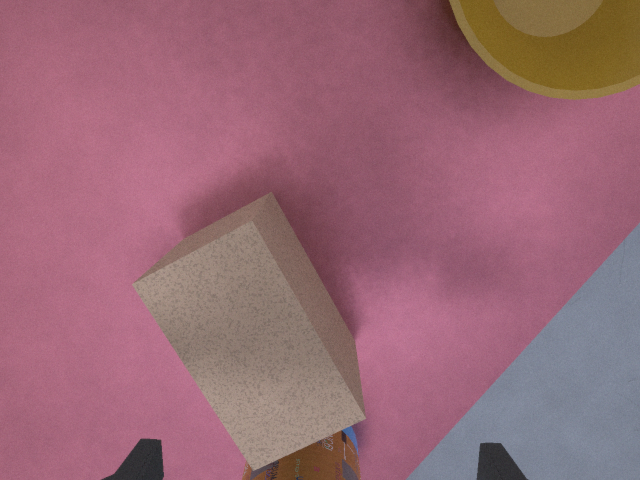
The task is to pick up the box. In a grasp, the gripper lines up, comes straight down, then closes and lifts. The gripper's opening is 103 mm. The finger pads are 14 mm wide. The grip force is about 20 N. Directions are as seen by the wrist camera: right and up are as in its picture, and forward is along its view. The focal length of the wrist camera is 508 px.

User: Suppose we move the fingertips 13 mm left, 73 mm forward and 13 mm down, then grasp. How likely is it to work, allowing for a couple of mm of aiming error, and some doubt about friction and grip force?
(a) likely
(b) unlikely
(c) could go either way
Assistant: b

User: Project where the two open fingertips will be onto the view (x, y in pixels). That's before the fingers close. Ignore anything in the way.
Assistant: [183, 419] and [402, 422]
